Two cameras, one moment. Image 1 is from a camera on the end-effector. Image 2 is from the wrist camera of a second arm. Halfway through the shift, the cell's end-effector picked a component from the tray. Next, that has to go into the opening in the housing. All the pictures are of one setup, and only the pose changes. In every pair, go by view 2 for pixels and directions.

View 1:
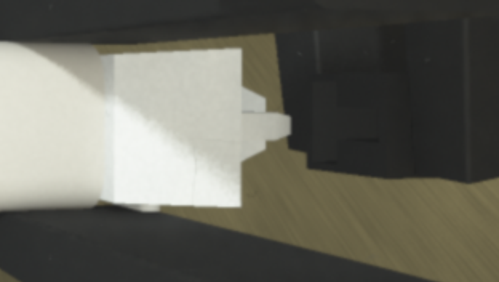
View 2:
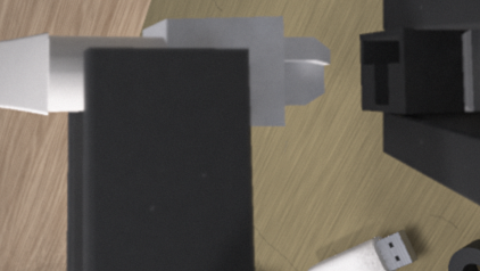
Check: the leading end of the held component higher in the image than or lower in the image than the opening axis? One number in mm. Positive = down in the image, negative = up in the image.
0

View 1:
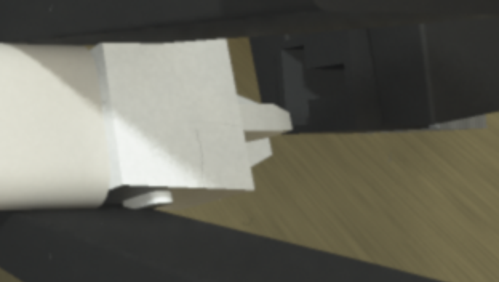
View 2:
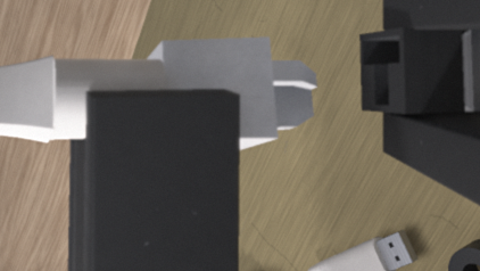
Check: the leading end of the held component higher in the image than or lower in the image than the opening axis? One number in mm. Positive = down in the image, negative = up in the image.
4

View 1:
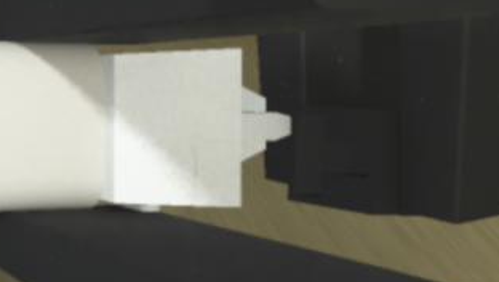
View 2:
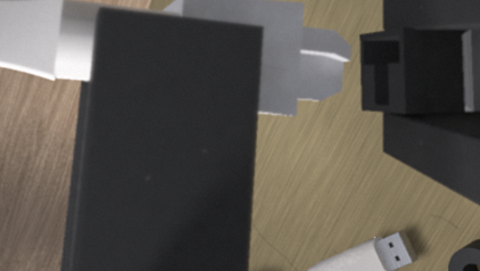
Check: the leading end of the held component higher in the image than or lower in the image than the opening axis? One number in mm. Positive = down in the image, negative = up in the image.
0

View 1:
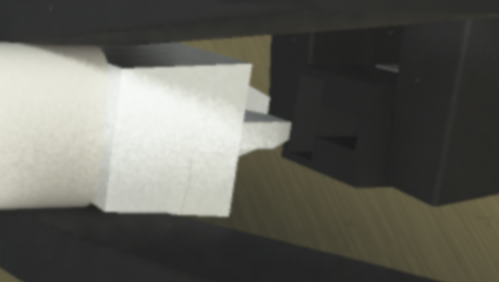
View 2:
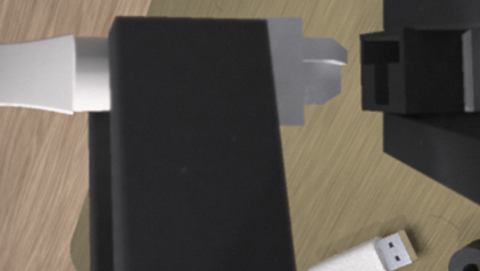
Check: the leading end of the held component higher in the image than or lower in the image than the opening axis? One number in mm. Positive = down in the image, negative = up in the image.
0

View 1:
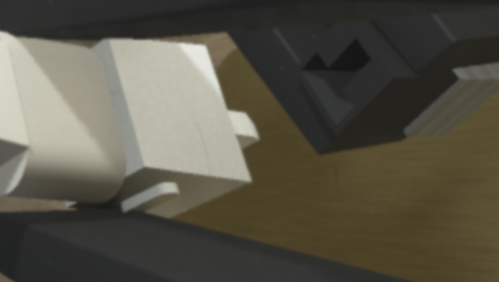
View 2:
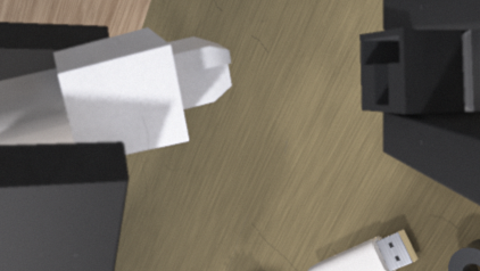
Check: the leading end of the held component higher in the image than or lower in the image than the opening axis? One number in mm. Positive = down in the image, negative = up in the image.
-1

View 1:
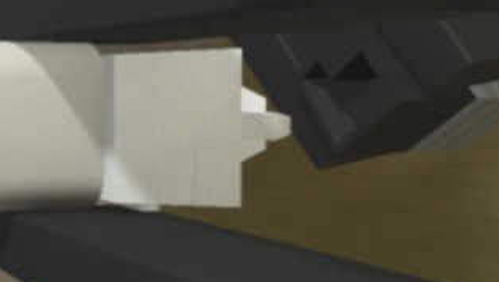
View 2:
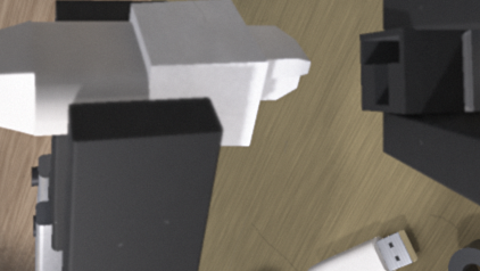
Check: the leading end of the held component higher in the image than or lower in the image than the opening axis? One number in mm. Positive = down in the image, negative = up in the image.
-1
